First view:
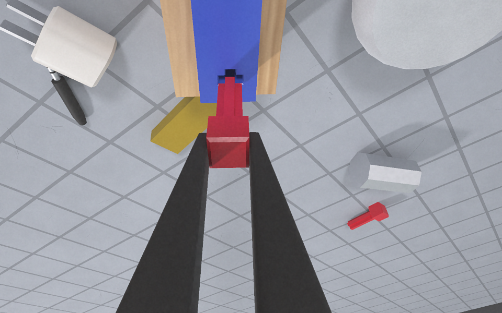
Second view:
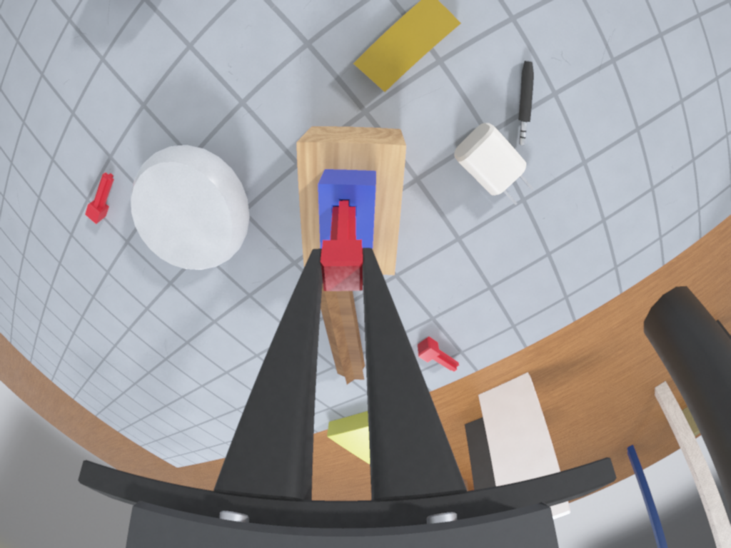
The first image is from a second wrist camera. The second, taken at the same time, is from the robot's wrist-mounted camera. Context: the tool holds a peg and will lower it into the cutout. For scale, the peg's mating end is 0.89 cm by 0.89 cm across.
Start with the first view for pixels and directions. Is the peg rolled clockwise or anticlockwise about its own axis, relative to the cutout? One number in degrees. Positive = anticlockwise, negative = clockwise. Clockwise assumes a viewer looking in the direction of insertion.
1.4
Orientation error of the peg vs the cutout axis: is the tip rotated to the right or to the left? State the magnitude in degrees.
right, 3.5 degrees
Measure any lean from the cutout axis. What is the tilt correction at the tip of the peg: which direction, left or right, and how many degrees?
Left, 3.5°
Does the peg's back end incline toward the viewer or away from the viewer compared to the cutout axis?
toward
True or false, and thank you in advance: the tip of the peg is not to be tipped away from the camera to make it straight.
True
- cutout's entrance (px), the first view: x=230, y=79
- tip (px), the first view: x=230, y=86
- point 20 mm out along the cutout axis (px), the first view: x=234, y=115
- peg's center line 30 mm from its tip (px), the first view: x=229, y=135
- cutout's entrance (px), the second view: x=343, y=210
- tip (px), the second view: x=344, y=210
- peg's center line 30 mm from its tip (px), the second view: x=342, y=258
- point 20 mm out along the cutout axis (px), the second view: x=339, y=234
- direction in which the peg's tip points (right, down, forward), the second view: [-0.03, -0.68, 0.74]
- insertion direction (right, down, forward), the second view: [0.04, -0.57, 0.82]
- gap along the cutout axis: 2.4 mm
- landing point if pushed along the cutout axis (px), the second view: x=344, y=207
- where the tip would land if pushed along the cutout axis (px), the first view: x=229, y=82
